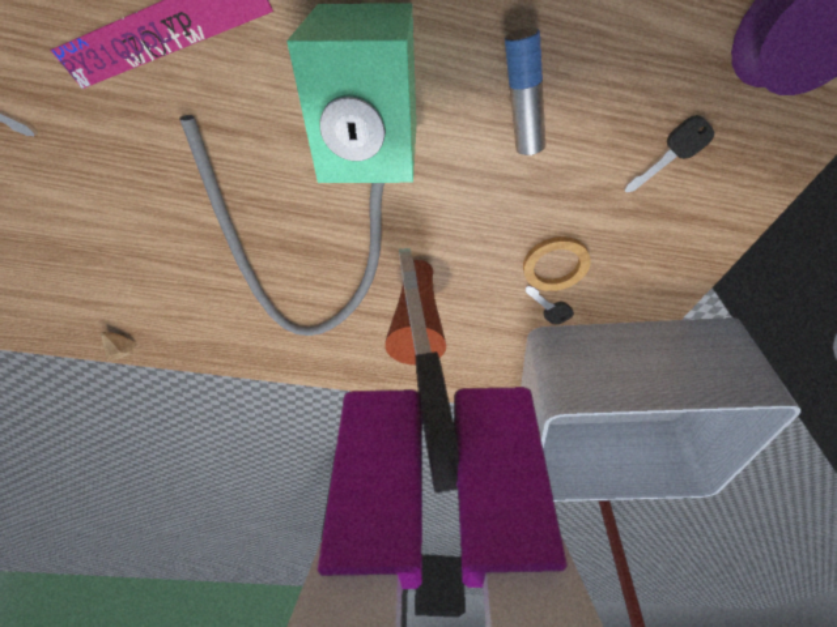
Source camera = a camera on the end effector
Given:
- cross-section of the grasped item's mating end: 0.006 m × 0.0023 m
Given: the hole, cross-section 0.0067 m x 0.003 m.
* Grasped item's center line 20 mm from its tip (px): (418, 330)
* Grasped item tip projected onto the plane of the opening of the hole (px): (415, 99)

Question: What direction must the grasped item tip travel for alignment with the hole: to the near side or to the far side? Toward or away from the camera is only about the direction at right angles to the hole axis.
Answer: Far side
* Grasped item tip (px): (404, 251)
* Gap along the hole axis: 82 mm

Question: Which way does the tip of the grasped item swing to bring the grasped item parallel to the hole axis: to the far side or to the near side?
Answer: Far side

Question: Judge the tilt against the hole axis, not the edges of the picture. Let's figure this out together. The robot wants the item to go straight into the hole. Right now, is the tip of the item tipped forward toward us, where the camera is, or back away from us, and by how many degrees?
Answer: Forward toward us, 3 degrees.
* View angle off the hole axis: 25°

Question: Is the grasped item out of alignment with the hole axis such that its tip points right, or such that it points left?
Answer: Left

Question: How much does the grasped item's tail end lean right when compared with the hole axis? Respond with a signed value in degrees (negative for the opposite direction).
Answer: +11

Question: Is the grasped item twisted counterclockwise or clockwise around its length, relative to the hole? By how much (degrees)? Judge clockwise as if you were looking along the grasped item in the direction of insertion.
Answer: 1° counterclockwise
